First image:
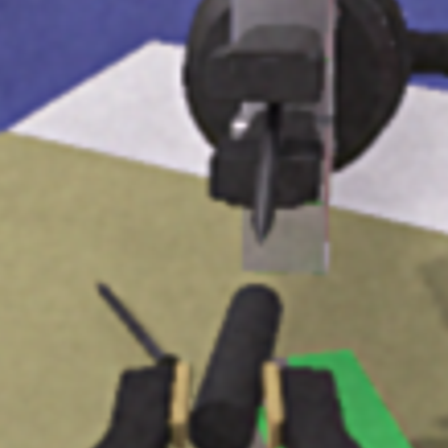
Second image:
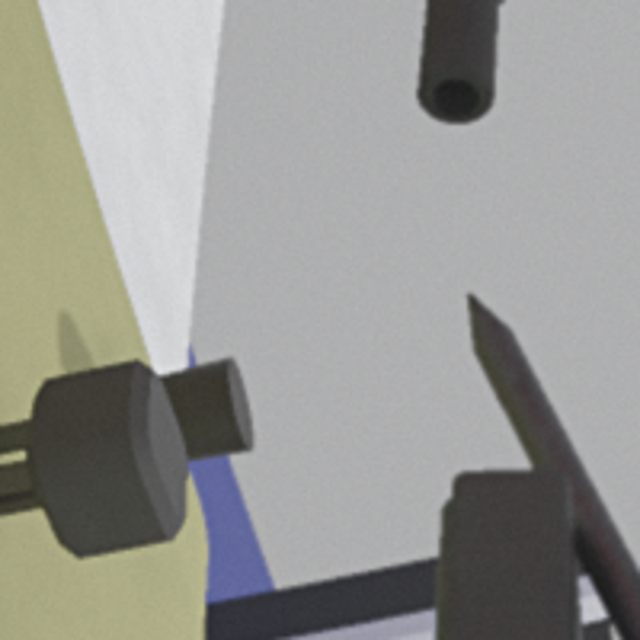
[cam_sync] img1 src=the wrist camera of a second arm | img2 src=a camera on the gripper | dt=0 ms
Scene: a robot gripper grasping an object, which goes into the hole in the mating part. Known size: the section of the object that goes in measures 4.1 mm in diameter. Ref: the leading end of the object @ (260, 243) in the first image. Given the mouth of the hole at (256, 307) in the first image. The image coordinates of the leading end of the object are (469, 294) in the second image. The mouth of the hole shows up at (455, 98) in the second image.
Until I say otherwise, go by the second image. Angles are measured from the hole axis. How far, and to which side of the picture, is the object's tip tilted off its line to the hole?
23° to the left

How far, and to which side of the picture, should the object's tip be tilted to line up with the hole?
23° to the right

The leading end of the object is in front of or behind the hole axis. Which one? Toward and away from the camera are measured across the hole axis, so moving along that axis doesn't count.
behind
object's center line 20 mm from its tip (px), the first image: (267, 175)
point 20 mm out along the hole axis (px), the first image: (268, 266)
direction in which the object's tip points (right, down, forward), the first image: [-0.09, 0.58, -0.81]
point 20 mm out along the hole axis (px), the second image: (445, 237)
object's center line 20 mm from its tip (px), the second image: (552, 456)
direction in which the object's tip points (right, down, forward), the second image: [-0.39, -0.66, 0.64]
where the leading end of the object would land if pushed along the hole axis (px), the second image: (479, 110)
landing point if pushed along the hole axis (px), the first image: (244, 293)
